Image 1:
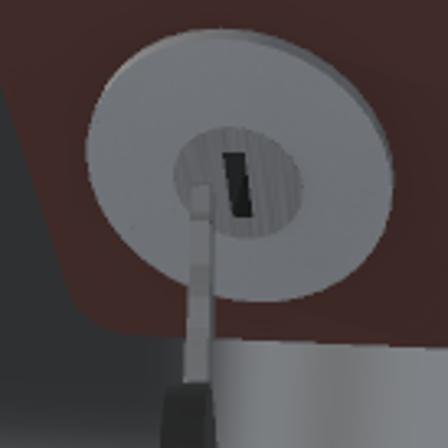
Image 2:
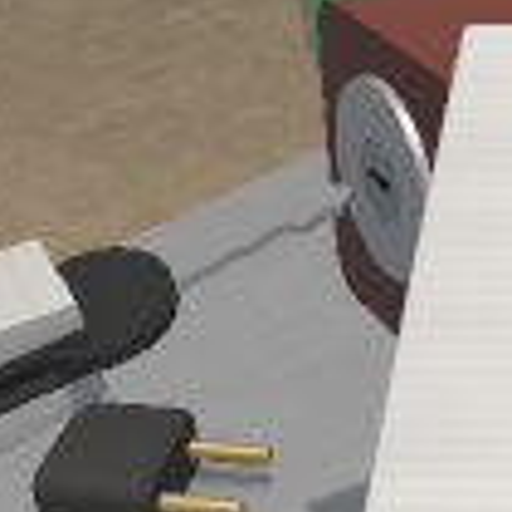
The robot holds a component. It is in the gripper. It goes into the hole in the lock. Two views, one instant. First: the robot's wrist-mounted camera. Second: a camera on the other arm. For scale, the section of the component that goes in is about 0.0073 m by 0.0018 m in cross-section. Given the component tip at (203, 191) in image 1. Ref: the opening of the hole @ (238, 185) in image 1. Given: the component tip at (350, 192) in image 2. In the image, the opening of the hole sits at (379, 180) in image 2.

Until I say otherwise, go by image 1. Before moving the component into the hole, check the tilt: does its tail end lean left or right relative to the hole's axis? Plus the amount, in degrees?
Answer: Right, 9.7°
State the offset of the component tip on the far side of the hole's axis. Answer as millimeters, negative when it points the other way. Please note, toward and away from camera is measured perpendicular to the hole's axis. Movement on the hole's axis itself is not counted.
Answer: -3
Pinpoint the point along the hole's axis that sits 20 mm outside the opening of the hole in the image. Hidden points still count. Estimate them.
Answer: (200, 322)
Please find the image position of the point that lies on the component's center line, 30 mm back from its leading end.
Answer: (197, 433)
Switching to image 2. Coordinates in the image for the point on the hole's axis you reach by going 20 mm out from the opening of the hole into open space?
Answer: (256, 215)
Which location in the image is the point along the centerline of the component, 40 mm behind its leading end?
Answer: (101, 306)
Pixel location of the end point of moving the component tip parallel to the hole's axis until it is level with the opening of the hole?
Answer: (391, 181)
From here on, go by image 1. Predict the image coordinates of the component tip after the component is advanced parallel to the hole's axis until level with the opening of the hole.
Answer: (216, 148)
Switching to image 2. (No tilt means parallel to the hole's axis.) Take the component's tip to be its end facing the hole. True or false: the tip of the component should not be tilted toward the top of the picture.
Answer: True
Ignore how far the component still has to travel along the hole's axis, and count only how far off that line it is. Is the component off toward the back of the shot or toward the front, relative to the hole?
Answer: Toward the front
